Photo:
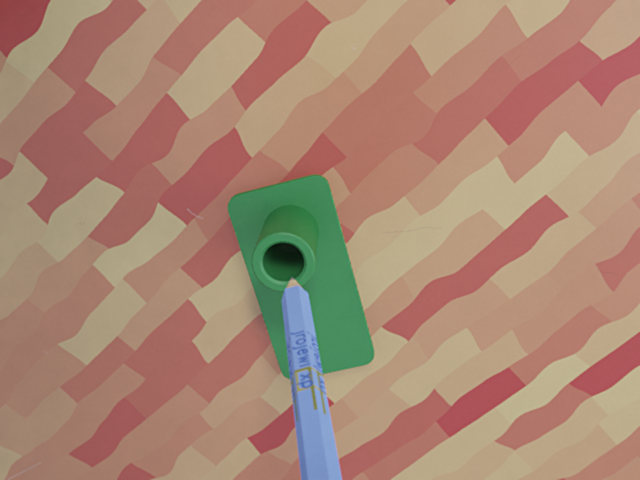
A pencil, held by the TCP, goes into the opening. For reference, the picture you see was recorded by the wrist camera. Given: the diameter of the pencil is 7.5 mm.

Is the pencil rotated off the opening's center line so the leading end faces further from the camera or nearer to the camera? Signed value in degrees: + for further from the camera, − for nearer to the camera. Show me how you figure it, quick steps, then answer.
Leading end at (292, 278)
50 mm back along its center line: (308, 392)
If it were straight, that would be at (273, 371)
The difference has a component of 15.7 px further from the camera
At about 3.97 px/mm, that's 15.7 / 3.97 = 4.0 mm
Its tail end leans asin(4.0 / 50) = 5° that way, so its leading end points nearer to the camera
Answer: -5
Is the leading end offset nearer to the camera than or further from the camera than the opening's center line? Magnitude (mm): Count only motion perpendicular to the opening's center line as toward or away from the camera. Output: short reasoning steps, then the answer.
Leading end at (292, 278), opening at (283, 263)
Gap along the axis ≈ 12.3 mm
Pushed straight in, it lands at (295, 262)
Its miss has a component of 3.3 px nearer to the camera
Scale that way ≈ 3.01 px/mm
Offset = 3.3 / 3.01 = 1.1 mm
Answer: nearer, 1.1 mm
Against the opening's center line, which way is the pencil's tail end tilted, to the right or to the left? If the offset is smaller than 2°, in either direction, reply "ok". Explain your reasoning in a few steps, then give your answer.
Leading end at (292, 278)
50 mm back along its center line: (308, 392)
If it were straight, that would be at (273, 371)
The difference has a component of 39.0 px to the right
At about 4.6 px/mm, that's 39.0 / 4.6 = 8.5 mm
Its tail end leans asin(8.5 / 50) = 10° that way, so its leading end points to the left
Answer: right
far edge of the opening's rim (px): (279, 282)
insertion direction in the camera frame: [0.04, -0.34, 0.94]
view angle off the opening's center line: 23°
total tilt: 11°
